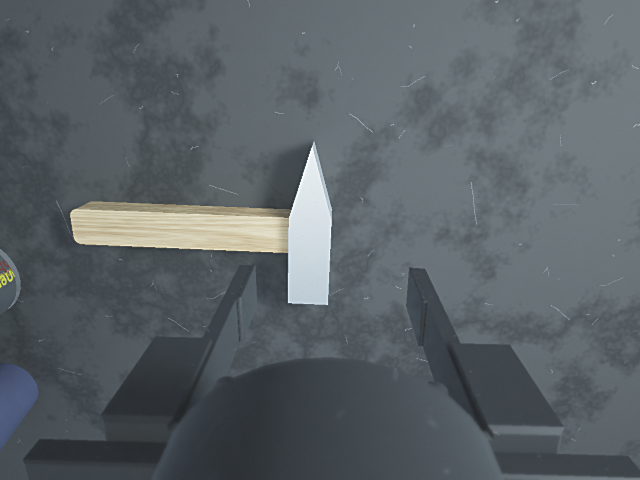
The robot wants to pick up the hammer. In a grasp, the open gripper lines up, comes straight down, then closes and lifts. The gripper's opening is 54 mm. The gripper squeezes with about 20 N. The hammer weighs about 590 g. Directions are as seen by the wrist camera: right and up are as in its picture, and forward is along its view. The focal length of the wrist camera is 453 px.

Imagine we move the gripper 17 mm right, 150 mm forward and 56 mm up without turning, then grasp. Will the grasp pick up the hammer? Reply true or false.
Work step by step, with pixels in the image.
Open fingertips: (311, 181) and (389, 182)
Their height above the table: 8 mm
Way in: a finger hits the hammer at (309, 199).
Answer: false

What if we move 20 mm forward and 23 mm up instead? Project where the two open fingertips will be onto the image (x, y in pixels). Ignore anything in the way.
(263, 222) and (397, 224)

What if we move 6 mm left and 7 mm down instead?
(240, 302) and (391, 305)

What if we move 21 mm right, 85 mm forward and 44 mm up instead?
(317, 189) and (416, 190)

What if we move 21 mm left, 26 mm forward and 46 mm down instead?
(213, 387) and (343, 391)
